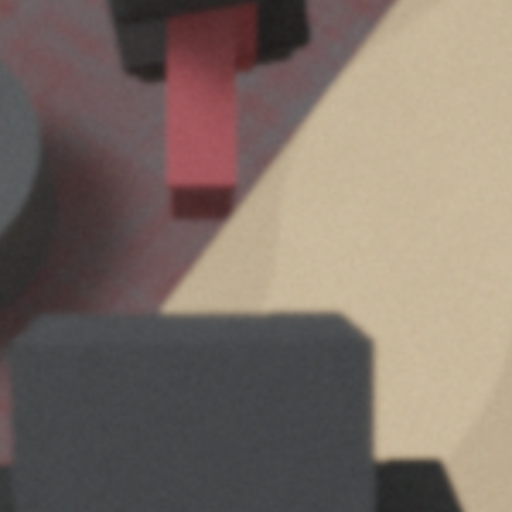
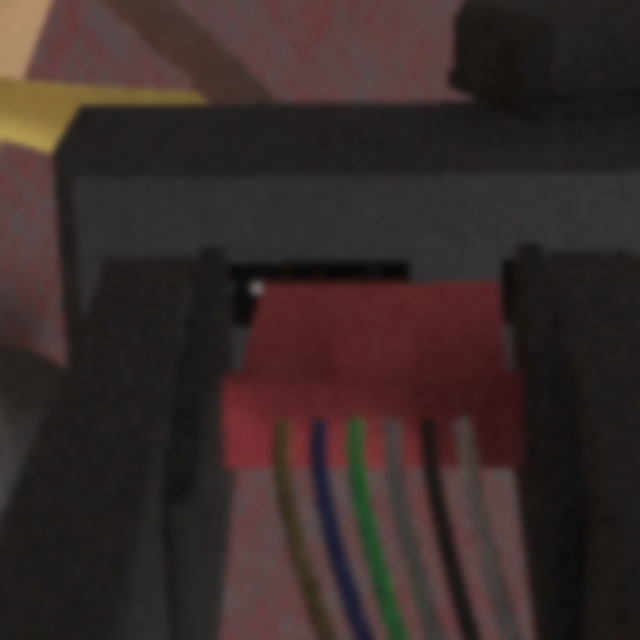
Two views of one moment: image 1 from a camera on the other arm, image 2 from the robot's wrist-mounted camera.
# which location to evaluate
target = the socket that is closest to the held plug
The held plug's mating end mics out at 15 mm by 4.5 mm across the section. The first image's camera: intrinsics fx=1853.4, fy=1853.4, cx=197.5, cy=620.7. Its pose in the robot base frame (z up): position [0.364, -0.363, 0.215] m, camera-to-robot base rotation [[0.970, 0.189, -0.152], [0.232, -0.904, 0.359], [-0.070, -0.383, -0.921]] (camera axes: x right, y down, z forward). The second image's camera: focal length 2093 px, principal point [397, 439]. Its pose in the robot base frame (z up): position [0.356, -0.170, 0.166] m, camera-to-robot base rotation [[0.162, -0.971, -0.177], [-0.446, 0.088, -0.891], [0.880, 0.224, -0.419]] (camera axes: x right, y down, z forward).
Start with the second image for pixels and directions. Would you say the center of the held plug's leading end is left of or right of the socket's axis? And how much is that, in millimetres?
5.5 mm right
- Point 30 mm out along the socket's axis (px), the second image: [280, 455]
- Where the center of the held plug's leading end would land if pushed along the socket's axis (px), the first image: [202, 344]
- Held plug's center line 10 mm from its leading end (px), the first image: [201, 58]

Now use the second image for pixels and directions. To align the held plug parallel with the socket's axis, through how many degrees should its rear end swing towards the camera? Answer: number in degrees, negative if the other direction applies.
-1

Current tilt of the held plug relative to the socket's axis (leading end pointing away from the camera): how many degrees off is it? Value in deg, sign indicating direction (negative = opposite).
1
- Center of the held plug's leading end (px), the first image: [201, 205]
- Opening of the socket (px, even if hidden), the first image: [181, 347]
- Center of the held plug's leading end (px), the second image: [381, 314]
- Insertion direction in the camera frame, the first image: [0.01, 0.99, 0.10]

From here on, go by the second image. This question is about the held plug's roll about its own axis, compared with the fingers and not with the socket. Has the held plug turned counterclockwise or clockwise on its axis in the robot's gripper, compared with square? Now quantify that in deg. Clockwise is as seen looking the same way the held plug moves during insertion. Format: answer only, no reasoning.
0°
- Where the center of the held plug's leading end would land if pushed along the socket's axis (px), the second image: [381, 272]
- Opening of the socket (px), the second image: [299, 294]
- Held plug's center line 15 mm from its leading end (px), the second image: [375, 391]

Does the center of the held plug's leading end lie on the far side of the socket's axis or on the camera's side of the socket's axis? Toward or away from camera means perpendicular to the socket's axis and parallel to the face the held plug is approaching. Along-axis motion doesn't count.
Camera's side

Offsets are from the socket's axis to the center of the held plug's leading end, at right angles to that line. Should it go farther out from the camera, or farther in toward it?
Farther out from the camera, 2.0 mm.
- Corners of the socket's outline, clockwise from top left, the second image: [186, 262], [410, 259], [410, 326], [190, 329]

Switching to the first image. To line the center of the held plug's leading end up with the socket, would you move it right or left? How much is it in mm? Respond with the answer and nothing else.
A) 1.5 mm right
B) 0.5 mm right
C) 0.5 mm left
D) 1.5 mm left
D

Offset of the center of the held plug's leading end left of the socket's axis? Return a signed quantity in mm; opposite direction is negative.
-1.5

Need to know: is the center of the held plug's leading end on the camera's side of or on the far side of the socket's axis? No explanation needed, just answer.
Camera's side

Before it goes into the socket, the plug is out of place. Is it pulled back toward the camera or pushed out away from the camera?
Pulled back
